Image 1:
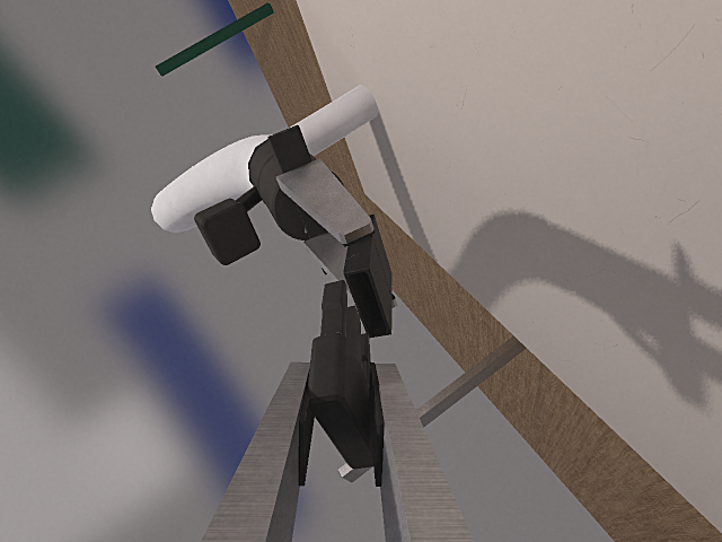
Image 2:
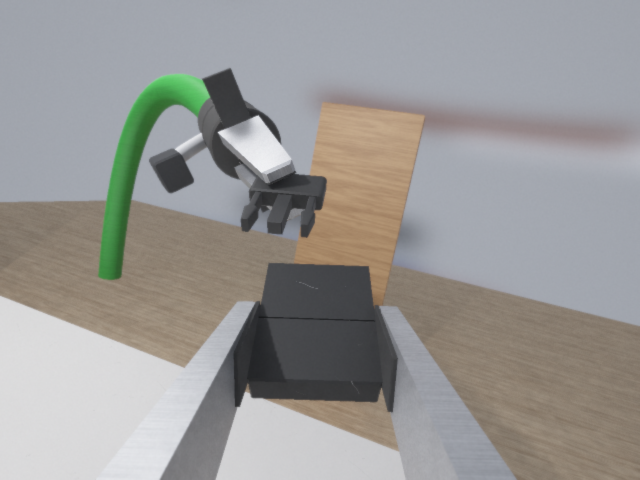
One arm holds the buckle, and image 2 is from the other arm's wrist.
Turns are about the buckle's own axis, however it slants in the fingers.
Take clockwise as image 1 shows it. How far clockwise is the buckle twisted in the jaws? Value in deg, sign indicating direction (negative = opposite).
-19

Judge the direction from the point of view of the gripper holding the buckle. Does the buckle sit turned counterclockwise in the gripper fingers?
yes

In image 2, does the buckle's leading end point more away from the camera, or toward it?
toward

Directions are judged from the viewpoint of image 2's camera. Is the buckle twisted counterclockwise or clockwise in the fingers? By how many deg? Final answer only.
clockwise, 19°
